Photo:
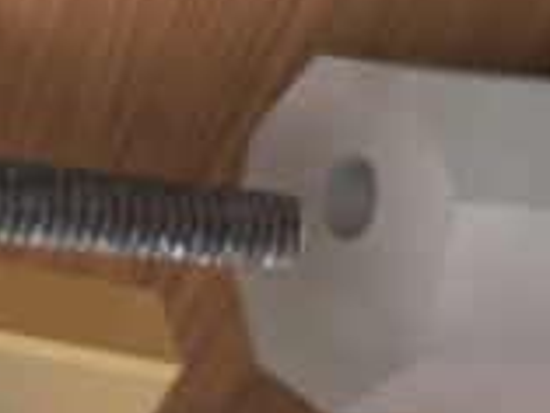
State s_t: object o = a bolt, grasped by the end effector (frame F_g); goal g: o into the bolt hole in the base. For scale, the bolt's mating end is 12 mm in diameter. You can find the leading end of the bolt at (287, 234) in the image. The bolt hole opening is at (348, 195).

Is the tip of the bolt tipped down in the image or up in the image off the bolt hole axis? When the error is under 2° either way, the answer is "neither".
down

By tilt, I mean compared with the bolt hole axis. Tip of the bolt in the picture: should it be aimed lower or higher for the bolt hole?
higher
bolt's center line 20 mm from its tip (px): (158, 218)
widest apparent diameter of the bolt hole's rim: 89 px
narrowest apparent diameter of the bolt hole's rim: 55 px
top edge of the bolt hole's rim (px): (351, 151)
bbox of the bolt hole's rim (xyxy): [321, 151, 377, 240]
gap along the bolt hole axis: 9.2 mm
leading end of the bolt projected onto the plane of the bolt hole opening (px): (344, 238)
